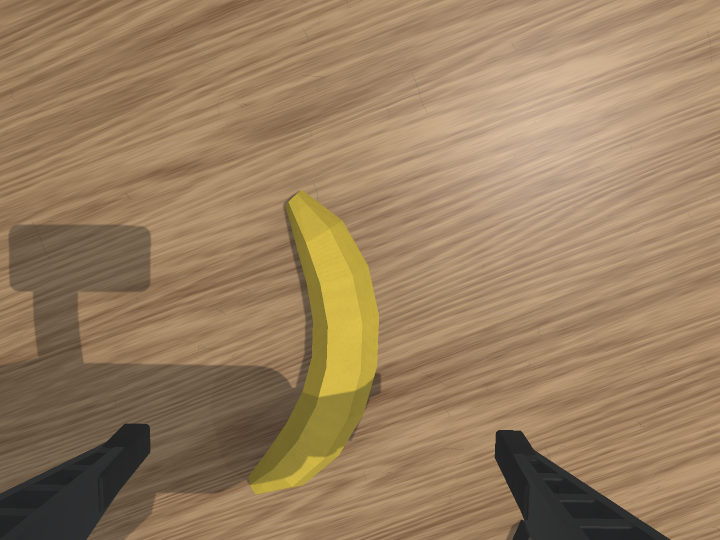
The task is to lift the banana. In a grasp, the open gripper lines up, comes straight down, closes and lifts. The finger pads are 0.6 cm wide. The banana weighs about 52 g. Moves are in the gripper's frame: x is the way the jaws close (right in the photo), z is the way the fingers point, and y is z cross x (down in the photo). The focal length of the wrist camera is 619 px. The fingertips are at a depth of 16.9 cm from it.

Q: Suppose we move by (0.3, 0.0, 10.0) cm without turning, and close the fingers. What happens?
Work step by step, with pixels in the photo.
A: Open fingertips: (236, 346) and (453, 350)
Their height above the table: 0.6 cm
Way in: clear.
The fingers overlap it by 1.8 cm from their tips.
Width at the pads: 2.7 cm
Once gripped, the pads press on it head-on.
Weight: about 52 g
Center of mass: (327, 358), 0.6 cm horizontally from the middle of where it's gripped
The pads can hold that.
Answer: It's held firmly, and lifts cleanly.

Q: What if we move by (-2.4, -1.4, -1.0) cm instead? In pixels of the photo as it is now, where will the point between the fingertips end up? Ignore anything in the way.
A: (227, 403)
